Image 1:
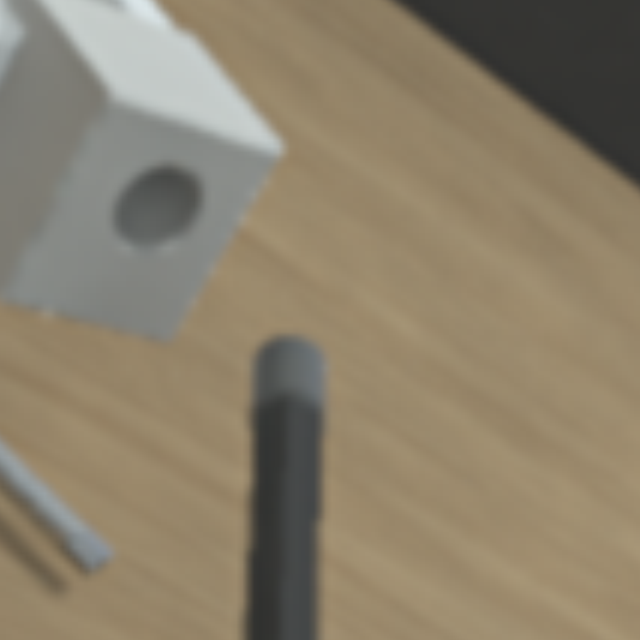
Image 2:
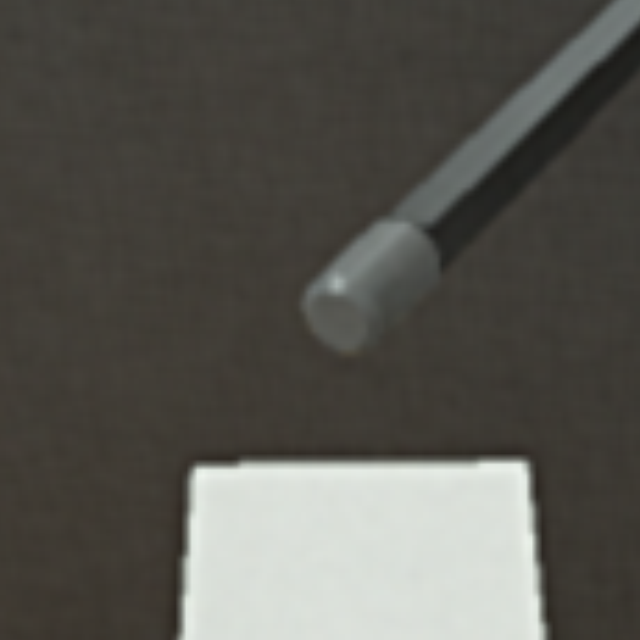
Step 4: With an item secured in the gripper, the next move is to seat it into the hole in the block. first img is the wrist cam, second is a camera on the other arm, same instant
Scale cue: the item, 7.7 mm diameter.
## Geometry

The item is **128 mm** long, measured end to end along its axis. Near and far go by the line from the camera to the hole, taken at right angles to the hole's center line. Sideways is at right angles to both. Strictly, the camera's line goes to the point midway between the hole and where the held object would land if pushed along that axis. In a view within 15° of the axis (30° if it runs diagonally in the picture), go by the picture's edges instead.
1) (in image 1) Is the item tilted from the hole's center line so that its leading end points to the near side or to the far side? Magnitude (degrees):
24° to the far side
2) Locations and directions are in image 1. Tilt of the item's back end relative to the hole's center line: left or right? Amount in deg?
18° left
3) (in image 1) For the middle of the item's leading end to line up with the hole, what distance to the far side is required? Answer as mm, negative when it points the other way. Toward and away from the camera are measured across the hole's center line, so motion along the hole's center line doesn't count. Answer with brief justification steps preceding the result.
Image 1: leading end at (289, 363), hole at (157, 209)
Image 2: leading end at (337, 321), hole at (355, 564)
Let g be the gap along the axis, d the offset away from image 1's camera, and s the offset to the right in image 1
s ≈ 1.3 mm
In image 1 it looks 20.0 mm out along the axis: 0.67 g + 0.74 d = 20.0
In image 2 it looks 20.6 mm out along the axis: 0.7 g - 0.34 d + 0.63 s = 20.6
Solving: g = 28.7 mm, d = 1.0 mm
Final answer: -1.0
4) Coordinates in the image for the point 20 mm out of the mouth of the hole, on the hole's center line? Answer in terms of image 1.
(238, 317)
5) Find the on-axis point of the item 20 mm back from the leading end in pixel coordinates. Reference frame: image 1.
(286, 466)
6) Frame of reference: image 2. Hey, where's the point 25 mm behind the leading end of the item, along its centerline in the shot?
(468, 193)
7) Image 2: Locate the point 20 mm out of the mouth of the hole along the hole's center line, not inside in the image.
(353, 394)
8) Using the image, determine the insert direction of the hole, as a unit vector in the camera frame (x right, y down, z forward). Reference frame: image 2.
[0.01, 0.68, -0.73]
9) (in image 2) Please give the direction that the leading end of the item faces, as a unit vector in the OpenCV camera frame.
[-0.47, 0.53, -0.70]
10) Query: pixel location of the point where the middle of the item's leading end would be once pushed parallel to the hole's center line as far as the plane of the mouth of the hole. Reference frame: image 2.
(337, 558)
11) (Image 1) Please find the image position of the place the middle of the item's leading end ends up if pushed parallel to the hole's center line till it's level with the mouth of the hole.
(170, 206)
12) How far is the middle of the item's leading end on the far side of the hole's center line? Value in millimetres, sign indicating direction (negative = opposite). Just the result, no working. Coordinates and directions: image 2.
-0.7
